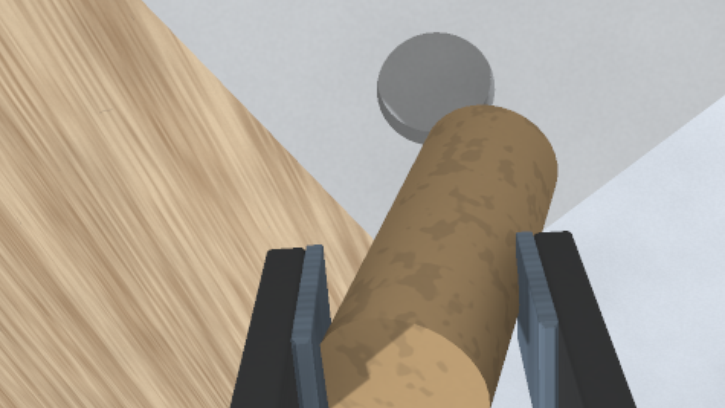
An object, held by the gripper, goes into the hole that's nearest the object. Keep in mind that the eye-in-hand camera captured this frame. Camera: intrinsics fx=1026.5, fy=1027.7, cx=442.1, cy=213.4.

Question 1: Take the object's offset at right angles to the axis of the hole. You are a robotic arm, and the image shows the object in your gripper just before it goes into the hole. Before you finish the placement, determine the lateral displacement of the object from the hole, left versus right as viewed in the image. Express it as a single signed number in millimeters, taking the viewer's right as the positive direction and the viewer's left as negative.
+5 mm
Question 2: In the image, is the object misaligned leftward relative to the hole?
No
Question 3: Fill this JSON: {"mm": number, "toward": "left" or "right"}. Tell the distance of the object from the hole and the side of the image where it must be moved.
{"mm": 5, "toward": "left"}
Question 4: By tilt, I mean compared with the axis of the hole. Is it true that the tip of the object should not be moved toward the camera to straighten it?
Yes
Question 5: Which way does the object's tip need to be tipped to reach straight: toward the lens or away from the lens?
Away from the lens, by 7°.
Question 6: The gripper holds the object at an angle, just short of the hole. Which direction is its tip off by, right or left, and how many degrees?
Right, 18 degrees
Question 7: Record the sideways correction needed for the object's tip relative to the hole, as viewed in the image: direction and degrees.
Left, 18°
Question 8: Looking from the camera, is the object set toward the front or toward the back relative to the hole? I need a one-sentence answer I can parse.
It is set toward the back.
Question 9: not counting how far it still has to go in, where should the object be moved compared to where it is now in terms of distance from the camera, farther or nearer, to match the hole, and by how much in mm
nearer, 1 mm
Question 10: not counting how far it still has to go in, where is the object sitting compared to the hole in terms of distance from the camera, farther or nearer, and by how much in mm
farther, 1 mm
